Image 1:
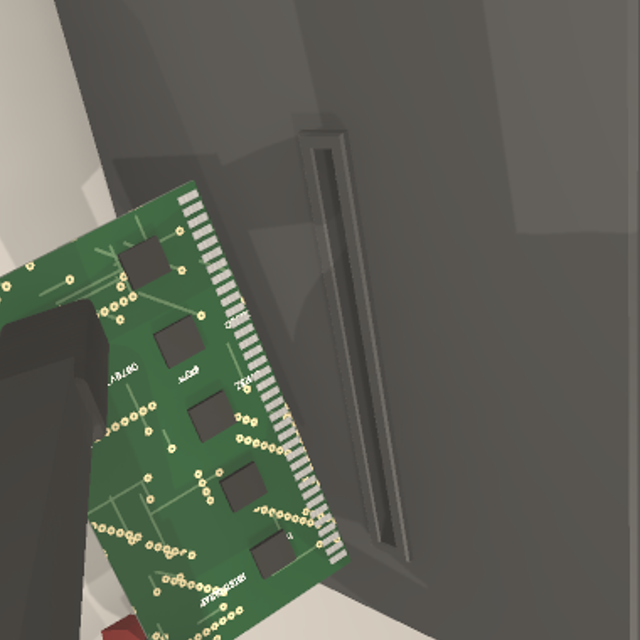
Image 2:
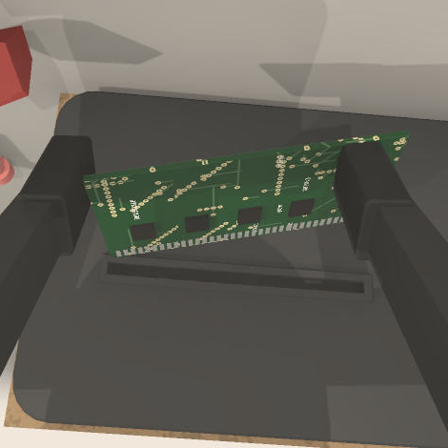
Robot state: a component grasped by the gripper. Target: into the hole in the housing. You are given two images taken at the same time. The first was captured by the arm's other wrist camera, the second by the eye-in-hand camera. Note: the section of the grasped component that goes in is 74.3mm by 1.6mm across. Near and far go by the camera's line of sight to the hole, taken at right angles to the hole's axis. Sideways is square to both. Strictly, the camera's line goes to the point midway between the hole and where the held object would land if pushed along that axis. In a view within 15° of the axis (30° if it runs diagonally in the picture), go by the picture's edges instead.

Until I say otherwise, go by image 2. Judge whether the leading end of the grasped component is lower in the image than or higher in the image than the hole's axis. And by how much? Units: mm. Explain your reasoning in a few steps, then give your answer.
Leading end at (241, 235), hole at (237, 277)
Gap along the axis ≈ 8.4 mm
Pushed straight in, it lands at (238, 241)
Its miss has a component of 35.8 px toward the top of the picture
Scale that way ≈ 3.34 px/mm
Offset = 35.8 / 3.34 = 10.7 mm
Final answer: higher, 10.7 mm

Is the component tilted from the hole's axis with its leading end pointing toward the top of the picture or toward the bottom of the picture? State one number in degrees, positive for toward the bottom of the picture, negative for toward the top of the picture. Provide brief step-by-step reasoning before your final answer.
Leading end at (241, 235)
30 mm back along its center line: (248, 178)
If it were straight, that would be at (255, 207)
The difference has a component of 30.6 px toward the top of the picture
At about 4.07 px/mm, that's 30.6 / 4.07 = 7.5 mm
Its rear end leans asin(7.5 / 30) = 14° that way, so its leading end points toward the bottom of the picture
Final answer: 14

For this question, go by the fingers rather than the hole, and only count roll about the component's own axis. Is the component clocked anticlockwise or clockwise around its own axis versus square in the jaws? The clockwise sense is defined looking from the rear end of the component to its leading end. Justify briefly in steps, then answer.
Across its leading end, its midline runs from (116, 254) to (361, 217)
Square in the fingers, that would run from (117, 233) to (366, 237)
So it's rolled about 11° anticlockwise
Final answer: anticlockwise

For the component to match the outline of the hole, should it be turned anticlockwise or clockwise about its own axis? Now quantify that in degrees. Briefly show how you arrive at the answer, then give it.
Across its leading end, its midline runs from (116, 254) to (361, 217)
Matched to the hole, that would run from (117, 228) to (367, 242)
So it's rolled about 13° anticlockwise
Final answer: clockwise, 13°

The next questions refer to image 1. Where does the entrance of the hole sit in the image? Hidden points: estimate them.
(358, 371)

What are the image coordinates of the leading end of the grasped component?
(276, 382)

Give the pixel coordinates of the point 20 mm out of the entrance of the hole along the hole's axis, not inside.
(279, 433)

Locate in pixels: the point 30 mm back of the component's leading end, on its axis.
(128, 469)

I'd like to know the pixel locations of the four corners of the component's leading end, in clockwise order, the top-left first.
(194, 189), (198, 188), (349, 554), (344, 551)

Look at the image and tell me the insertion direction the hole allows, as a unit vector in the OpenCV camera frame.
[0.74, -0.49, 0.47]

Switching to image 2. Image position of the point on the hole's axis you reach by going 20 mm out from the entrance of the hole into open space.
(244, 266)

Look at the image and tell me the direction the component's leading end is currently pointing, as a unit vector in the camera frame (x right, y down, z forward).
[0.00, 0.53, 0.85]

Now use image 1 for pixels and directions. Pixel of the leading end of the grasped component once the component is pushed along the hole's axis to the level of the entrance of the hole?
(307, 359)
